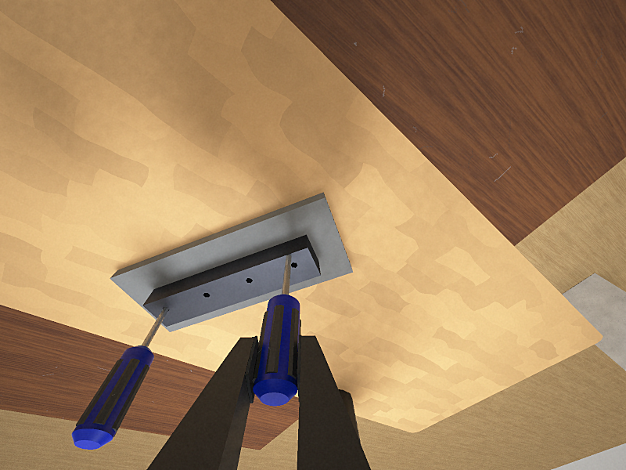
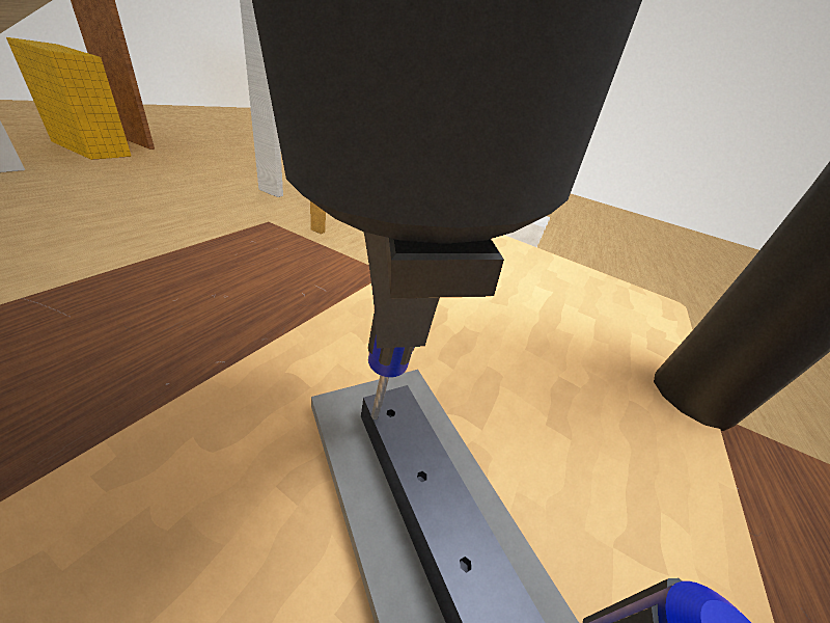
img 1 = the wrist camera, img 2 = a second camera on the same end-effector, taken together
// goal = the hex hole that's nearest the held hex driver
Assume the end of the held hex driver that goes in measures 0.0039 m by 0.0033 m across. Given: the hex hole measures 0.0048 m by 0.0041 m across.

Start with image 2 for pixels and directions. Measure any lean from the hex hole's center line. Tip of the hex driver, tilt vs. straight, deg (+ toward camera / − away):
-2°
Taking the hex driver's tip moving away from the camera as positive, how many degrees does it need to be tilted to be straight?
-2°
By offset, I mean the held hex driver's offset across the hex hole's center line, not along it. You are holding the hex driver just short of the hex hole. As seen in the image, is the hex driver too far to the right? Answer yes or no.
No
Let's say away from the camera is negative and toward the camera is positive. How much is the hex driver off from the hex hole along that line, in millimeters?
+4.6 mm
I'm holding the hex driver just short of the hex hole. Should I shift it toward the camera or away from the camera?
I should shift it away from the camera.
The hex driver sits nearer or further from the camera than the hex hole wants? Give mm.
Nearer, 4.6 mm.
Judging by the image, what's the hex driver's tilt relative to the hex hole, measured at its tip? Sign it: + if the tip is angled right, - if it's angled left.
-2°
